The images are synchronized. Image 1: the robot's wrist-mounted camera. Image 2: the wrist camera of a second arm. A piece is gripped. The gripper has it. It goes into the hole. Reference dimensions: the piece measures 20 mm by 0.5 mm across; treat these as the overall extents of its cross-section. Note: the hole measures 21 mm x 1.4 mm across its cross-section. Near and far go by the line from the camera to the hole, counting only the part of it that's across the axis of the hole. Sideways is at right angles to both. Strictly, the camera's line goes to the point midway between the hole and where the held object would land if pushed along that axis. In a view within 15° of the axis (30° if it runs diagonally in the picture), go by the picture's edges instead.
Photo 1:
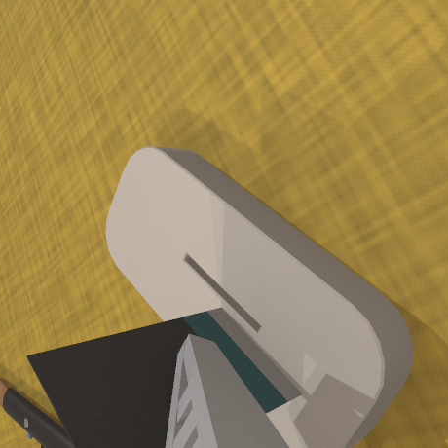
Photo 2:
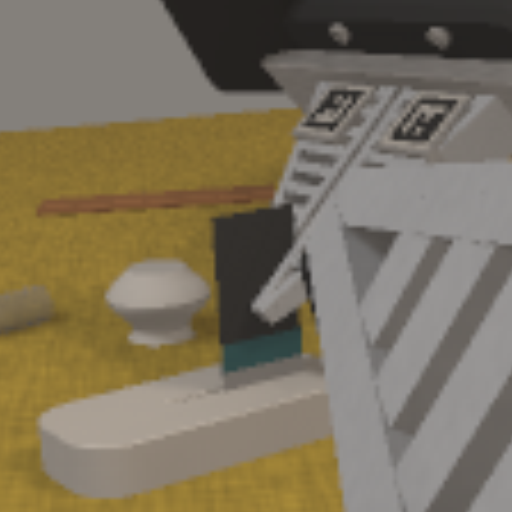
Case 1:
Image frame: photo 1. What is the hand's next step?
Shift the piece 11.2 mm toward the top of the picture and 5.4 mm away from the viewer. Then guide it straight in.
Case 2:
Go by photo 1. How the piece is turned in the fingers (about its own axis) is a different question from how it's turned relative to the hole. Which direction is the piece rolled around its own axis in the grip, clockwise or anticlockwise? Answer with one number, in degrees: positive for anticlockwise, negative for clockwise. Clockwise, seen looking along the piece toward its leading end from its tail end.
0
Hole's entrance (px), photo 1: [218, 290]
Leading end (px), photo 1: [258, 348]
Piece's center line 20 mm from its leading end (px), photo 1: [172, 379]
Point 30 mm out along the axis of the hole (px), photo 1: [77, 320]
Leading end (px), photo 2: [264, 381]
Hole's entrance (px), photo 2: [209, 391]
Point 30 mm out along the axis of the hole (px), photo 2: [199, 255]
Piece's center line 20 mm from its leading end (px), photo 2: [258, 291]
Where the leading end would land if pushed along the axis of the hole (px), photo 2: [264, 381]
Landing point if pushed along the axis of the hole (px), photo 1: [258, 348]
